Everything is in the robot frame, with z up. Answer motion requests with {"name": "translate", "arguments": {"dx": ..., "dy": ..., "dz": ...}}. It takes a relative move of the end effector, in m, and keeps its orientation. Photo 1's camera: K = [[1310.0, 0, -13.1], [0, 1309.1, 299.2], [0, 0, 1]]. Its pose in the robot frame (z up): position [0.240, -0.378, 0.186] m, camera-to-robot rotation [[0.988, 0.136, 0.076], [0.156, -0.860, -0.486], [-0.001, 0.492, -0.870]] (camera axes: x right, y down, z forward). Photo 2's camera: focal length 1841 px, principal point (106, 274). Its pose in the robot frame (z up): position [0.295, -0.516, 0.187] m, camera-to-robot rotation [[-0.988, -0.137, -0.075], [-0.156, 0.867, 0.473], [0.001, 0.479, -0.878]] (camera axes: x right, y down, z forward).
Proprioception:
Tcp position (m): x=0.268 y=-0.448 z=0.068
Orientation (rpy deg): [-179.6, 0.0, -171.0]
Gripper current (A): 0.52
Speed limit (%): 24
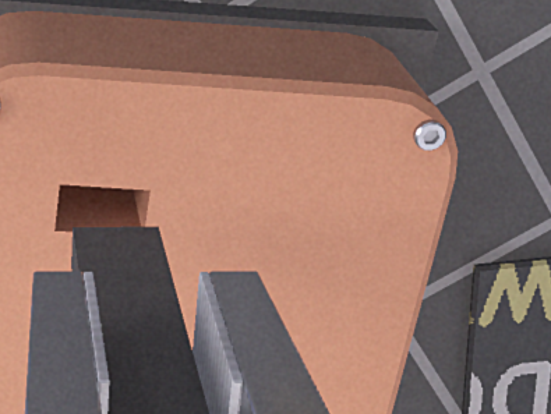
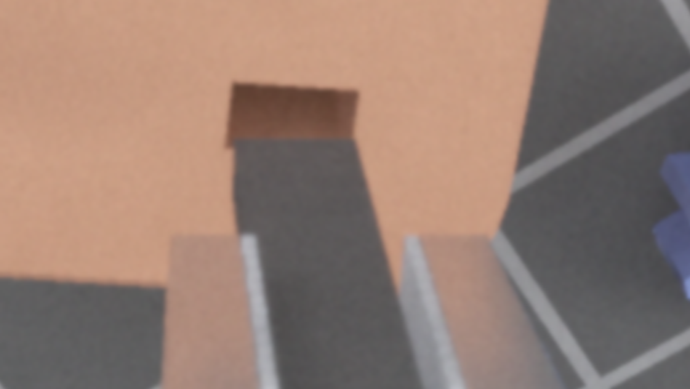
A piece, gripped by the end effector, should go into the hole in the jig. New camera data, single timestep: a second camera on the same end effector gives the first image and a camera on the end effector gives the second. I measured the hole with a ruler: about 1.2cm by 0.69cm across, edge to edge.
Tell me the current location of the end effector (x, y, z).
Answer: x=0.268 y=-0.448 z=0.068
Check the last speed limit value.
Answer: 24%
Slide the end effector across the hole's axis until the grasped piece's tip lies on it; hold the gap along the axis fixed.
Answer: {"name": "translate", "arguments": {"dx": -0.001, "dy": 0.000, "dz": 0.000}}
